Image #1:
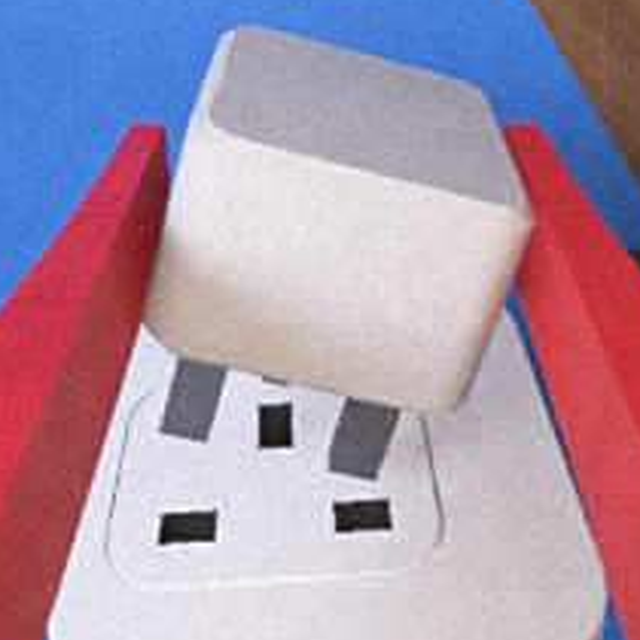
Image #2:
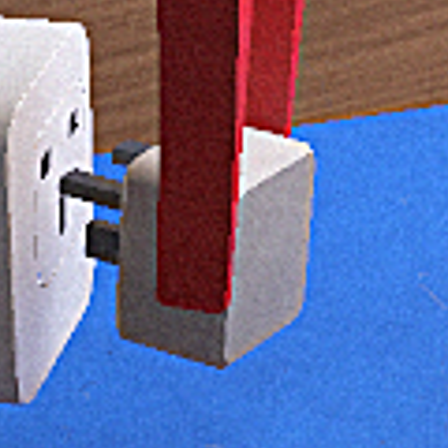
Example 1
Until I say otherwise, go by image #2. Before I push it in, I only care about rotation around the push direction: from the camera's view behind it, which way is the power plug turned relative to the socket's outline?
Clockwise

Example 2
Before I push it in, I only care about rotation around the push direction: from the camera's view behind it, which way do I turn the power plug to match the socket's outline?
Counterclockwise

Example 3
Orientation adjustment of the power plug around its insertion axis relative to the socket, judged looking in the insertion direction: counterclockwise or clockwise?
counterclockwise

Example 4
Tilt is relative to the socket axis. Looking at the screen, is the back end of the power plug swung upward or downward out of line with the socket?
downward

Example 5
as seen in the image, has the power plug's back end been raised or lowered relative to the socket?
it's been lowered.

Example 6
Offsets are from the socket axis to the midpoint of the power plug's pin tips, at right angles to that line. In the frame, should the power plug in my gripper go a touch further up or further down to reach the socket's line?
up

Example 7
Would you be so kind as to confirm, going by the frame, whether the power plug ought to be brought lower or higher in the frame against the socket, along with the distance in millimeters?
Higher, 4.4 mm

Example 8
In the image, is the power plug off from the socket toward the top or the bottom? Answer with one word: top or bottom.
bottom

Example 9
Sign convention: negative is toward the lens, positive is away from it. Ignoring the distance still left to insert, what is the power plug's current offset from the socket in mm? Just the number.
2.2

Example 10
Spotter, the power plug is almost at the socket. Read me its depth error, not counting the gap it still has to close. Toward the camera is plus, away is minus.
-2.2 mm

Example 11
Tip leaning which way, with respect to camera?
Away from the camera.

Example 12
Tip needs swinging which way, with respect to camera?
Toward the camera.
